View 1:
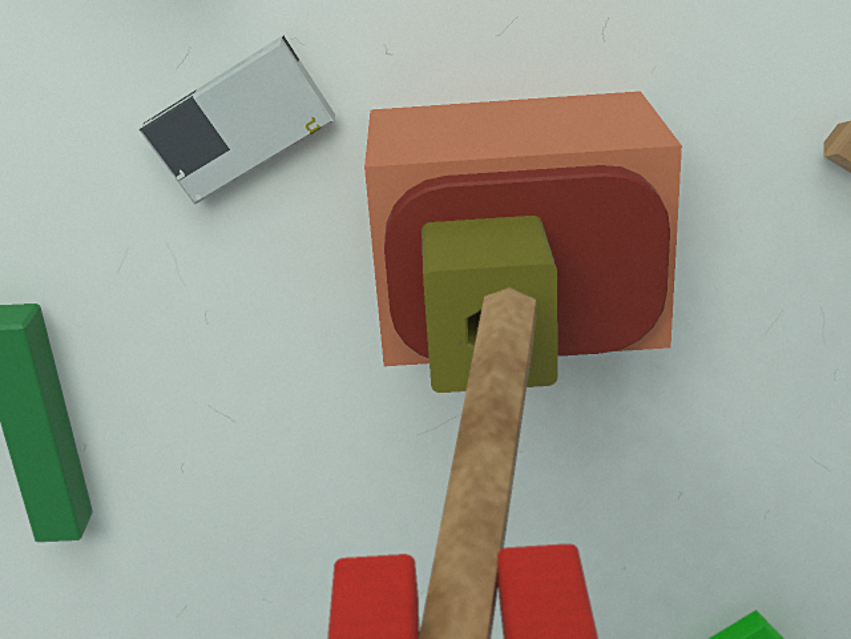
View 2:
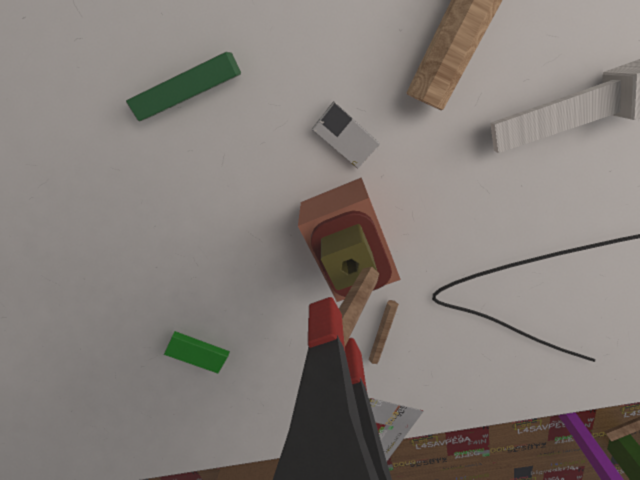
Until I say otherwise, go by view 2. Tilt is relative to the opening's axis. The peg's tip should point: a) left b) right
a

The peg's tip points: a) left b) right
b

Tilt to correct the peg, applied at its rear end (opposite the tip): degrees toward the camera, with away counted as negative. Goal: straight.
-9°

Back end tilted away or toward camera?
toward

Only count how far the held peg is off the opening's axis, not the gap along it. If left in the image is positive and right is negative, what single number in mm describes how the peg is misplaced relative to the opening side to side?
-8.9 mm

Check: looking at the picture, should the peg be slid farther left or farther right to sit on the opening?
Farther left

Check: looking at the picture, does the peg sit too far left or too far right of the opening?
Too far right
